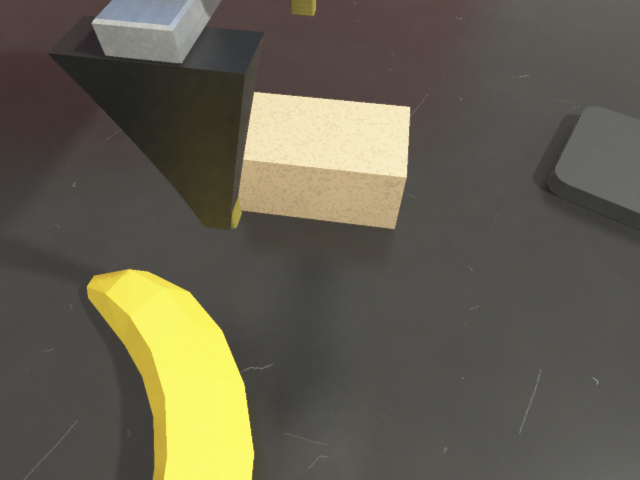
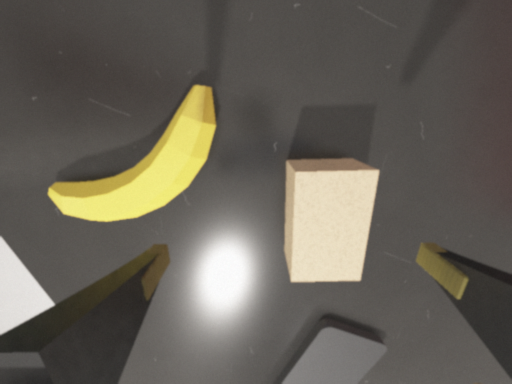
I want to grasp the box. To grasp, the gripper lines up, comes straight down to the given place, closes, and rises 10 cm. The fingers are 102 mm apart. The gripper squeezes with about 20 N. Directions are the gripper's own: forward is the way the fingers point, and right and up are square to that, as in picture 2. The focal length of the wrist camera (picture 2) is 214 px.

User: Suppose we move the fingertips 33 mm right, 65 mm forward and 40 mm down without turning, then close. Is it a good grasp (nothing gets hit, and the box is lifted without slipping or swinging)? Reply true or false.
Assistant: true
